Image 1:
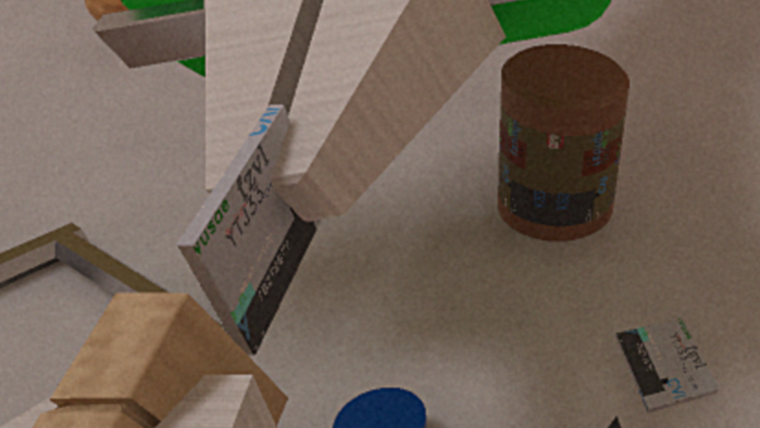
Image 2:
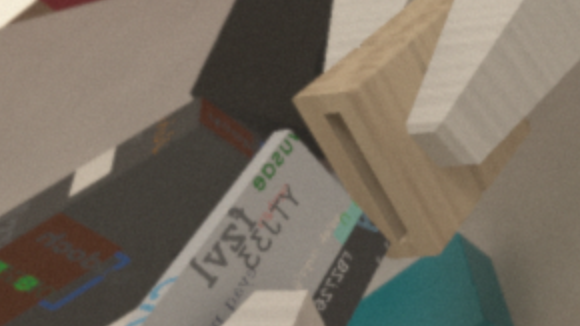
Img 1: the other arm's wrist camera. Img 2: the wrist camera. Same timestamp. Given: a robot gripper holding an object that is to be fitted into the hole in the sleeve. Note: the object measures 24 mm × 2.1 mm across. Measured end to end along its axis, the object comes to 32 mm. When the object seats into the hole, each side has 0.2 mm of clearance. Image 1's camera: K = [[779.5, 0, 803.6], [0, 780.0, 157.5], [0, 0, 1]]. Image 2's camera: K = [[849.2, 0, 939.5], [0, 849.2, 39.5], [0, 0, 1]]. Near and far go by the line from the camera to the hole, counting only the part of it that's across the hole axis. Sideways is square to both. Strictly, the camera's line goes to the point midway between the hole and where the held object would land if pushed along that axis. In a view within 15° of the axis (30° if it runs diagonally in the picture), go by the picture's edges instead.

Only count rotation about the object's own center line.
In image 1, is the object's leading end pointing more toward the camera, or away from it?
toward
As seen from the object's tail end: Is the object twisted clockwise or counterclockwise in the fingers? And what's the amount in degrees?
counterclockwise, 13°
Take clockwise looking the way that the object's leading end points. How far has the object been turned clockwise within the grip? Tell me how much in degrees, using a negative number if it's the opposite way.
-13
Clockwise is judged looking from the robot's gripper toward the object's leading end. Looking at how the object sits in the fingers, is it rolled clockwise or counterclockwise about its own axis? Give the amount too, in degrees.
counterclockwise, 13°
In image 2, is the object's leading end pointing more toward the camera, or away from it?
away
